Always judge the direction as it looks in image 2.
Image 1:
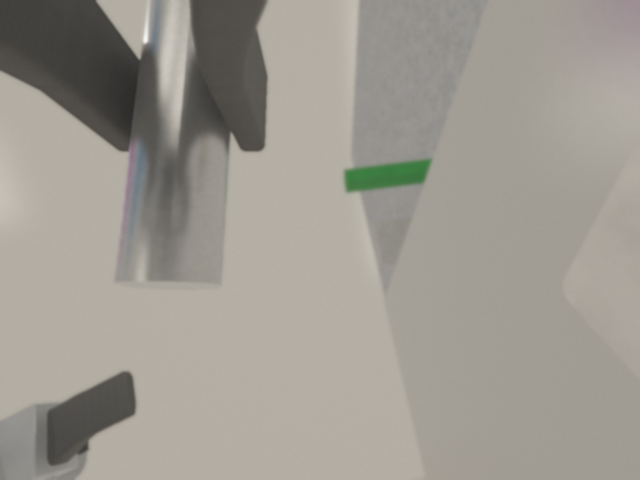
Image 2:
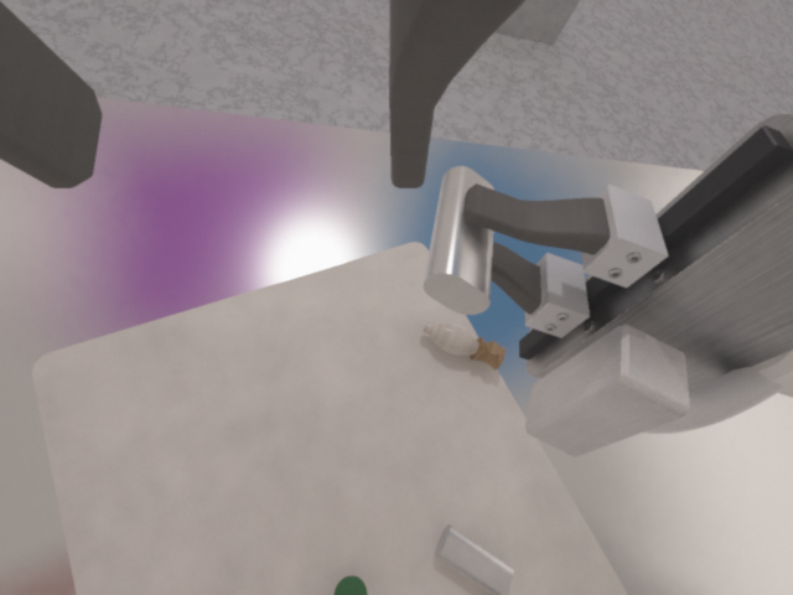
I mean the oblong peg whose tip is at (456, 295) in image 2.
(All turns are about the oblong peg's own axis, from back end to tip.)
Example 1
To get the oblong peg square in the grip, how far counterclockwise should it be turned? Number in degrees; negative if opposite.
+19.2

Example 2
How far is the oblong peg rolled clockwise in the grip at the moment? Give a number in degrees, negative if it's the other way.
+19.2
